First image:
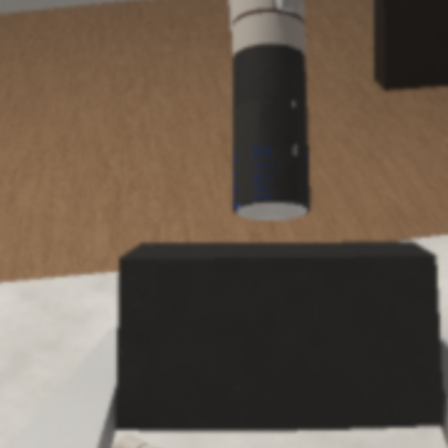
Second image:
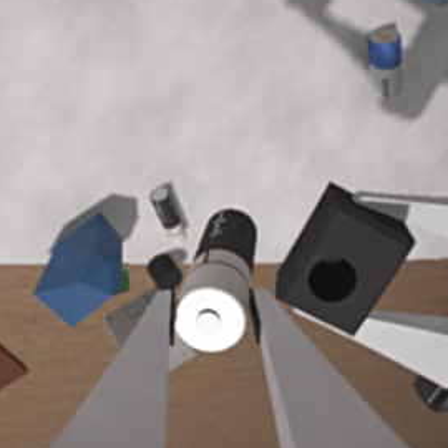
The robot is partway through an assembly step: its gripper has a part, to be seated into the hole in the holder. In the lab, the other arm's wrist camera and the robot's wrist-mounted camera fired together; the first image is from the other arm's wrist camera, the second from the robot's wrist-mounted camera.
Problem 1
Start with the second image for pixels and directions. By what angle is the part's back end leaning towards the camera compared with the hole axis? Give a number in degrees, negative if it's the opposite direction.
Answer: 0

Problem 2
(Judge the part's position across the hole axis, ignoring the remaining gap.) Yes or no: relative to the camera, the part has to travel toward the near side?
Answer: No

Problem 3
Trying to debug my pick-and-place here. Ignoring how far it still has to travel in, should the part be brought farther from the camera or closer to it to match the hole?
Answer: Farther
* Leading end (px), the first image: [271, 212]
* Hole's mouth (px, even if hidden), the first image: [246, 266]
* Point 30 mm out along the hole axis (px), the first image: [244, 66]
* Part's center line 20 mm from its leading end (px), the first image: [270, 109]
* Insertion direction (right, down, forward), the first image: [0.01, 0.96, -0.28]
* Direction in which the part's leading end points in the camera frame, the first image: [0.01, 0.96, -0.28]
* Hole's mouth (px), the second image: [332, 280]
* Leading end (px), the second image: [231, 233]
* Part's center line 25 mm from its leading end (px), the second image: [222, 269]
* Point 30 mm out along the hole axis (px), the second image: [340, 327]
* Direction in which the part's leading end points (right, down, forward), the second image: [0.16, -0.31, 0.94]
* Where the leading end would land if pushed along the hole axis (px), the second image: [236, 213]
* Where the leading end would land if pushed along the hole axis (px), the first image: [273, 304]
